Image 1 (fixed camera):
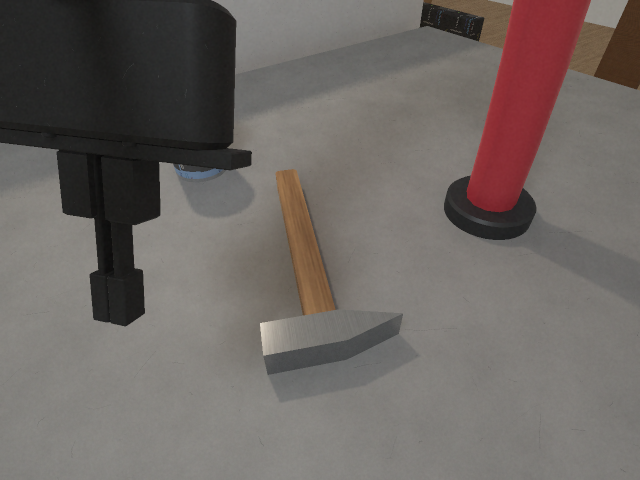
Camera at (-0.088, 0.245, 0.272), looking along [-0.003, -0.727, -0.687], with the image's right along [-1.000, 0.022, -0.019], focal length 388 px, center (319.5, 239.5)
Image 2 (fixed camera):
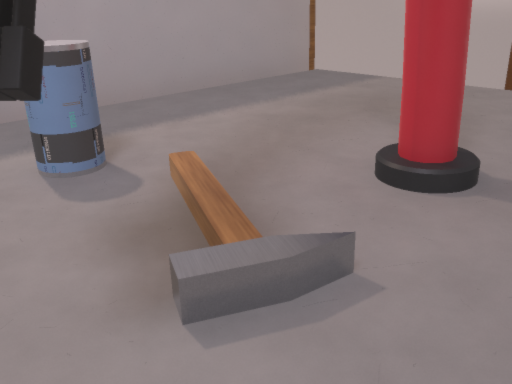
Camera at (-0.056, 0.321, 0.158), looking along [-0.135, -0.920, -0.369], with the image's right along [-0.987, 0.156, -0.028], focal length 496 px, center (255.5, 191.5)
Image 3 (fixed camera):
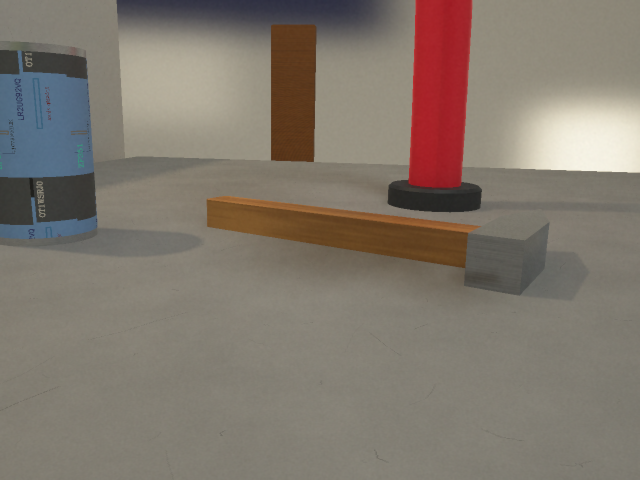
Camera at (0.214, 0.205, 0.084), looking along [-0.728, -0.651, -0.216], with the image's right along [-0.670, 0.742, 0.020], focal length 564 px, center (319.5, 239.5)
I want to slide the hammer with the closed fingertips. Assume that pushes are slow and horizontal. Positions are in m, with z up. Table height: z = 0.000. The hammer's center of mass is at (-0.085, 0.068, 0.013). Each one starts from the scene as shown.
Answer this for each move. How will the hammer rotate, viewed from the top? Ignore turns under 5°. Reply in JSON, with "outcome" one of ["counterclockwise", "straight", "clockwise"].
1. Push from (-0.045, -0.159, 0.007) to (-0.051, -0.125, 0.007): {"outcome": "straight"}
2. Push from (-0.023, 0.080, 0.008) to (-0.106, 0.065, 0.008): {"outcome": "straight"}
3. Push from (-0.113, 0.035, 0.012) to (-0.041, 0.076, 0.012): {"outcome": "counterclockwise"}
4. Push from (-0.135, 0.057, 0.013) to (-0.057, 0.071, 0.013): {"outcome": "counterclockwise"}
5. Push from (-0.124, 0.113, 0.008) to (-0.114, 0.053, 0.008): {"outcome": "counterclockwise"}
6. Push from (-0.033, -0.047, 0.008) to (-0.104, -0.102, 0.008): {"outcome": "clockwise"}
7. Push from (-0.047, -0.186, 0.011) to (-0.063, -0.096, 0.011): {"outcome": "straight"}
